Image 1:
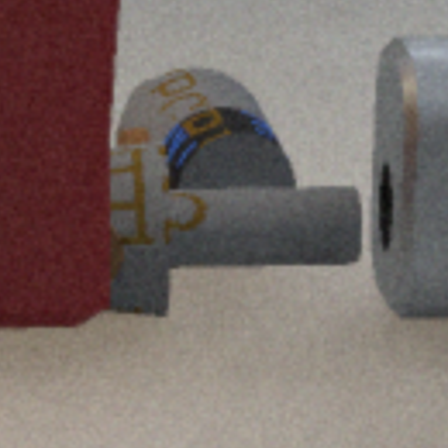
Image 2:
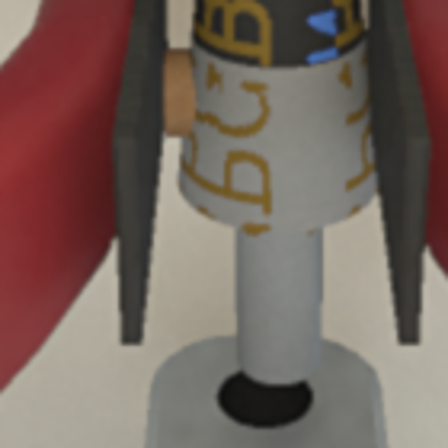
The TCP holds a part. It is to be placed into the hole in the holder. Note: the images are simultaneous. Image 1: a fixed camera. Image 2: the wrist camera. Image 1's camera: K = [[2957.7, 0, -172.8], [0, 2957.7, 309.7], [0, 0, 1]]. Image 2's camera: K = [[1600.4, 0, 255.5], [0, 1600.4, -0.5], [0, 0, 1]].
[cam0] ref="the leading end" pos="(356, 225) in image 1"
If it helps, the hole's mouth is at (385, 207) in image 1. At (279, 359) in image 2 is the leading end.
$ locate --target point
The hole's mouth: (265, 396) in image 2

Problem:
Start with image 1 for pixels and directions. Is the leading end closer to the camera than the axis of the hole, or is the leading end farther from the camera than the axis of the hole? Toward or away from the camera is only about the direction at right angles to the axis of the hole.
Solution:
farther
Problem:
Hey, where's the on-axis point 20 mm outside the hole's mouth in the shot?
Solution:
(175, 208)
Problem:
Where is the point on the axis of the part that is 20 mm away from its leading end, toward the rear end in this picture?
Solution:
(148, 229)
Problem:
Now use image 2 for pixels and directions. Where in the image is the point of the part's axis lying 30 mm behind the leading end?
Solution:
(278, 55)
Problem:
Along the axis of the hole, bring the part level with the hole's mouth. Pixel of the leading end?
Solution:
(279, 381)
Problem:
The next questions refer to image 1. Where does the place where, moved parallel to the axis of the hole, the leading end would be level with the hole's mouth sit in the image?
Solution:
(382, 225)
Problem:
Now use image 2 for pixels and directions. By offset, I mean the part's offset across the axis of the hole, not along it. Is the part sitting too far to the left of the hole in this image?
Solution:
No
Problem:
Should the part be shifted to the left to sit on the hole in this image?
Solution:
Yes
